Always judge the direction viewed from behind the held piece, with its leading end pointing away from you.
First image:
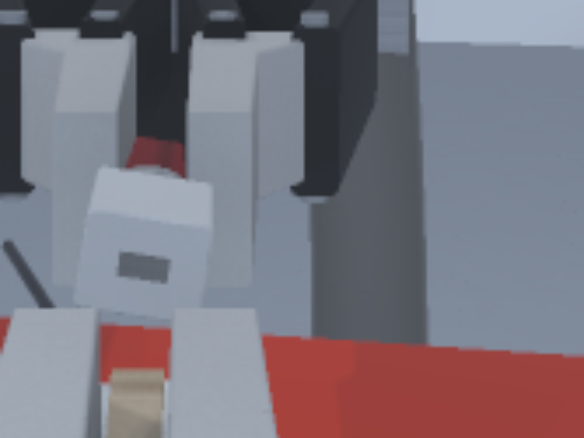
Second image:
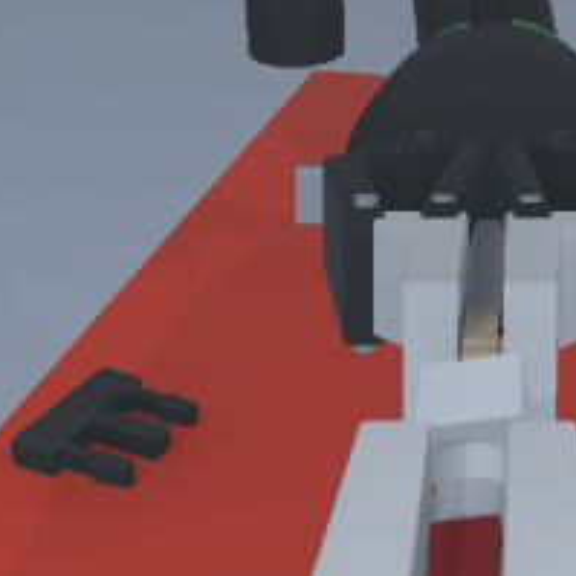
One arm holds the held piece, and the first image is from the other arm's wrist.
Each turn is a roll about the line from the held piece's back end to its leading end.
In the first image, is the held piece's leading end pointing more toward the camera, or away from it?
toward
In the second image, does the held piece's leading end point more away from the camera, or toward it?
away
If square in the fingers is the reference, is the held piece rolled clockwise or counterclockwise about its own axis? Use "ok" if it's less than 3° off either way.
counterclockwise
